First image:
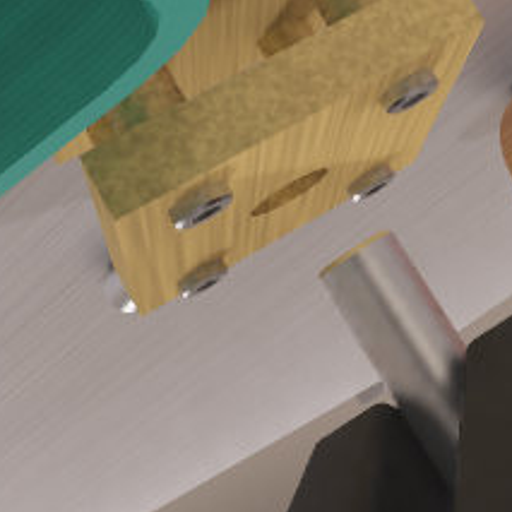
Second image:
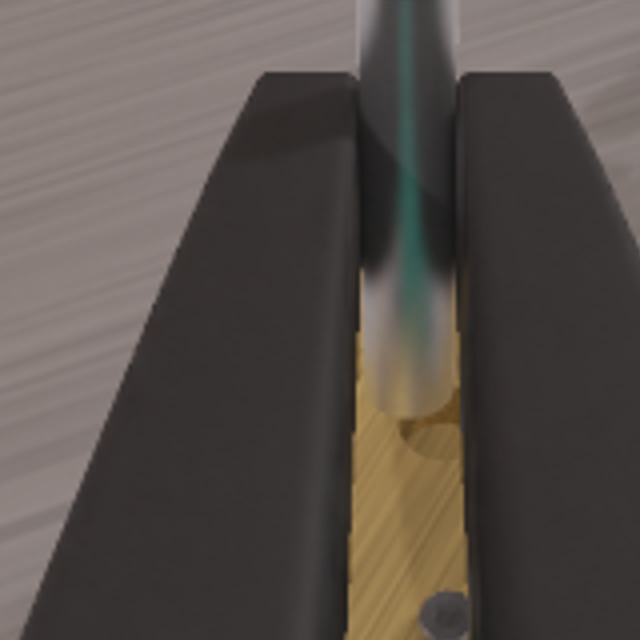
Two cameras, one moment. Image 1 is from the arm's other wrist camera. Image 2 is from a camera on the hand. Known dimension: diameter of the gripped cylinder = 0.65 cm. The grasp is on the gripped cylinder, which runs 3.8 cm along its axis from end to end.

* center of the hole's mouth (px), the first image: (290, 192)
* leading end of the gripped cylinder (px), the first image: (352, 250)
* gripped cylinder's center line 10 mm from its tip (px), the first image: (425, 366)
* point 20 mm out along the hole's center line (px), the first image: (424, 423)
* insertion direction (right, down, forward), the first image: [-0.53, -0.82, 0.22]
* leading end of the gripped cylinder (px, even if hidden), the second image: (409, 387)
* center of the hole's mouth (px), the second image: (444, 422)
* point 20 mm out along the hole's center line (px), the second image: (446, 240)
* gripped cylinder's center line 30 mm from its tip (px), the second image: (406, 60)
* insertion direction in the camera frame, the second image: [0.00, 0.81, 0.59]
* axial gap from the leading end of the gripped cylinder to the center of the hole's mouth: 6.7 mm
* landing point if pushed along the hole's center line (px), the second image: (409, 445)
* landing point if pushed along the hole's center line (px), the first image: (307, 174)
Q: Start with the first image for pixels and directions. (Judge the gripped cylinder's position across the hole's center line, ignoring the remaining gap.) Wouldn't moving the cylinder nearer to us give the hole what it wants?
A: No
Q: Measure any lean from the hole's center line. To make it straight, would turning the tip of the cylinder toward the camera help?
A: No
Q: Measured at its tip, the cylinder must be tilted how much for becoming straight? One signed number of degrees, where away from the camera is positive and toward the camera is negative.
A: +5°
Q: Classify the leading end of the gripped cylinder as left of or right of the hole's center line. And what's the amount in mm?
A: right, 1.8 mm
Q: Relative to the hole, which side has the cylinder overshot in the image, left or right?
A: Right
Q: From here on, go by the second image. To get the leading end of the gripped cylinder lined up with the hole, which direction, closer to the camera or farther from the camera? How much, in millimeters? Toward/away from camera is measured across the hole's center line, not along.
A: farther, 2.1 mm
